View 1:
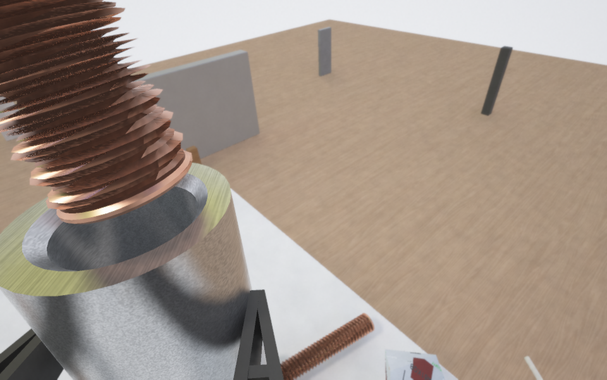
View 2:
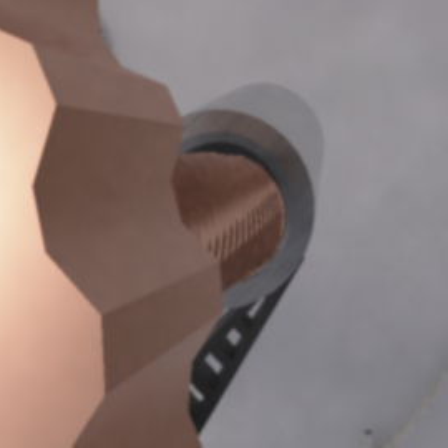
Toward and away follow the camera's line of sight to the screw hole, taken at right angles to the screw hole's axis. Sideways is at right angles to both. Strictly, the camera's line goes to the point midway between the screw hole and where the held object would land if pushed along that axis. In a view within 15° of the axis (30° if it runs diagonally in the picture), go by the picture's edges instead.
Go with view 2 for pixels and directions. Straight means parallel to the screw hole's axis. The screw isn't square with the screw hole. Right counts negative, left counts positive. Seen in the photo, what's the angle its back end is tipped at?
6°

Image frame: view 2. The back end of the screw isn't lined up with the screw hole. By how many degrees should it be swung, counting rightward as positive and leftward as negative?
+6°

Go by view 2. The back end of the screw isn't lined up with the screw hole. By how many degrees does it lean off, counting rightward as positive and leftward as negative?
-6°

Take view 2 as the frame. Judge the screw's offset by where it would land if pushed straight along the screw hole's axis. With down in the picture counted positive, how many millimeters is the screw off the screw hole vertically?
0.7 mm

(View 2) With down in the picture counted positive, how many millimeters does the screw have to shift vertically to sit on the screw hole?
-0.7 mm

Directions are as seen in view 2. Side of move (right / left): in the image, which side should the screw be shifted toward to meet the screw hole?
Left

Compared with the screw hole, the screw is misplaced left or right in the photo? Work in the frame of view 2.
Right

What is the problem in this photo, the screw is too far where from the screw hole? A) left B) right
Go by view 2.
B

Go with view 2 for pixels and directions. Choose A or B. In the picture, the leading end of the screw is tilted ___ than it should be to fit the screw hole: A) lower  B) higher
A

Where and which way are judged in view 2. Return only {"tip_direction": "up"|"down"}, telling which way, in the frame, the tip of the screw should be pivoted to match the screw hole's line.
{"tip_direction": "up"}

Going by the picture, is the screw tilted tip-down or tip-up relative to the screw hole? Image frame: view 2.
tip-down
